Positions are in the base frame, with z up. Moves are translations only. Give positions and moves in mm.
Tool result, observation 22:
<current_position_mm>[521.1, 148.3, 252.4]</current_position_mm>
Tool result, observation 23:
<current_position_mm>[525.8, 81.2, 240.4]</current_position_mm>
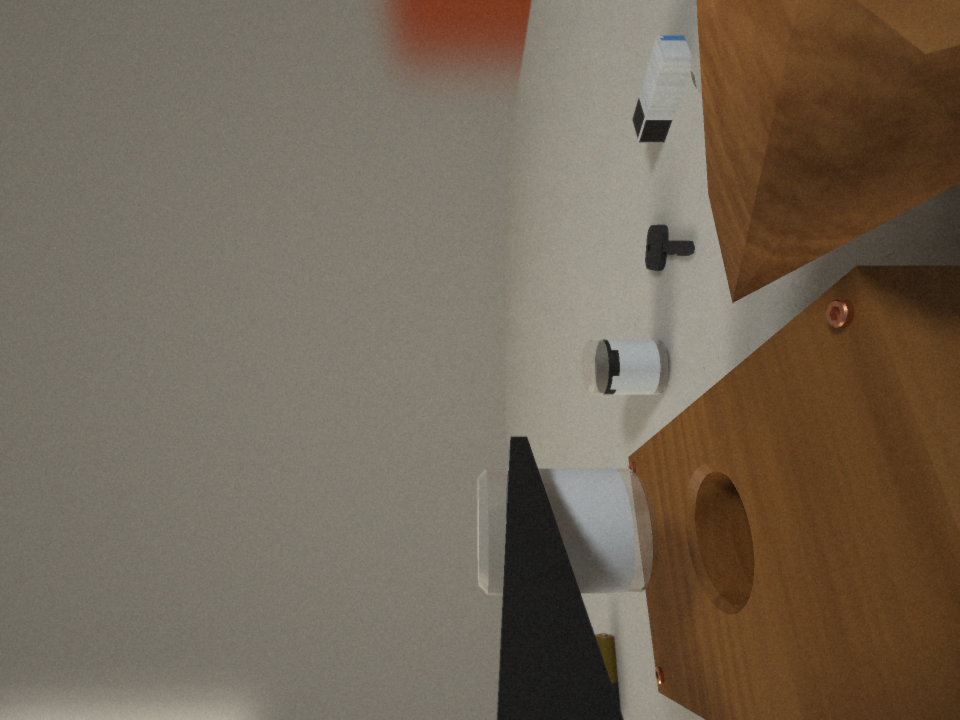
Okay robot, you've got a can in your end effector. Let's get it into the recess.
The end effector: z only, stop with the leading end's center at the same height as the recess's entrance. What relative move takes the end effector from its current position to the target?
[0.0, 0.0, -19.6]
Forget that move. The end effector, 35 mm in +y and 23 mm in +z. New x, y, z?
[525.8, 116.2, 263.4]
